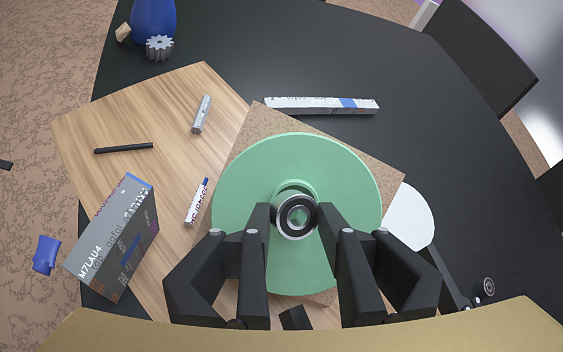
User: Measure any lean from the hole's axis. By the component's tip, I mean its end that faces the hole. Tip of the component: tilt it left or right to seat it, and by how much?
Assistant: Right by 21°
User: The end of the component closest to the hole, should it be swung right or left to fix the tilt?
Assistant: It should be swung right.
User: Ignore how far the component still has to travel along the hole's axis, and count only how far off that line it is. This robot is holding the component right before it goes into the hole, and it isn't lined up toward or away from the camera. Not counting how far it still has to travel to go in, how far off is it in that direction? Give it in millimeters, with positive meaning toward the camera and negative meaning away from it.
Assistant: +1.6 mm
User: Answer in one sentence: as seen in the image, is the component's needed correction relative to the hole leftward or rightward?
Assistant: Its needed correction is rightward.
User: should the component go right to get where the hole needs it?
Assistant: yes
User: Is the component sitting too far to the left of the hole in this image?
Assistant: Yes
